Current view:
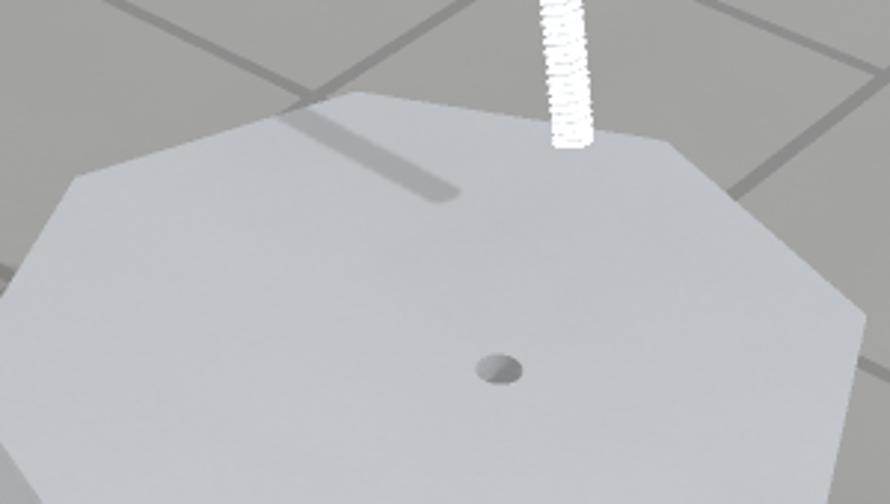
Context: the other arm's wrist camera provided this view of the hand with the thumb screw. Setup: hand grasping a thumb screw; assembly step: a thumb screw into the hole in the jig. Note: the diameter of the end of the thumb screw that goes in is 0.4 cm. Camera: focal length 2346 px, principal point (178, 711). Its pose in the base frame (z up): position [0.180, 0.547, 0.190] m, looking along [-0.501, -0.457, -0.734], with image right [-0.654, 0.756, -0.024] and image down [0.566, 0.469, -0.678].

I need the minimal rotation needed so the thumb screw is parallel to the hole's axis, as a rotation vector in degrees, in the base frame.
[-18, 8, 0]
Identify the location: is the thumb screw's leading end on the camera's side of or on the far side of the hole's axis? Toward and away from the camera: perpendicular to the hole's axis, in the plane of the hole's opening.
Far side
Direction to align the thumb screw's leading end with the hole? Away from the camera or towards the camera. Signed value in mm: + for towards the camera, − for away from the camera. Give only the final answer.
+20
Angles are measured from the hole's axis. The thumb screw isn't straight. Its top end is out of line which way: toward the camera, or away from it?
away
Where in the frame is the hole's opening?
(499, 369)
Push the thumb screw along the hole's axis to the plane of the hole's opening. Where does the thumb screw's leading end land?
(561, 246)
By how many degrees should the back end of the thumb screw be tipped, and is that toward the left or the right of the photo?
11.3°, toward the right.
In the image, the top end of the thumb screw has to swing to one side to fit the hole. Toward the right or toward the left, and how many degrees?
Toward the right, 11.3°
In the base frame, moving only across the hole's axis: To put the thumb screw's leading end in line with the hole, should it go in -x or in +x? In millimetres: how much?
+x, 20 mm
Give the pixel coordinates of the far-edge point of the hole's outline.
(500, 354)
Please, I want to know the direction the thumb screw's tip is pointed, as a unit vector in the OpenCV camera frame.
[0.17, 0.86, 0.48]
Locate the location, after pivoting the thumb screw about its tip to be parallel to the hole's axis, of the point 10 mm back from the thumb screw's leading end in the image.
(584, 50)
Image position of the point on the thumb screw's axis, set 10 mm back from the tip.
(564, 38)
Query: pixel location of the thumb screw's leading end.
(573, 142)
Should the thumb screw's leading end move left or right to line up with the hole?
Left
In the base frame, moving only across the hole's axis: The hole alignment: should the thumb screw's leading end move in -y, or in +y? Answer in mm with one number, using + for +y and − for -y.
+6
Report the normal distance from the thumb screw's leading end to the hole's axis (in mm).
21 mm
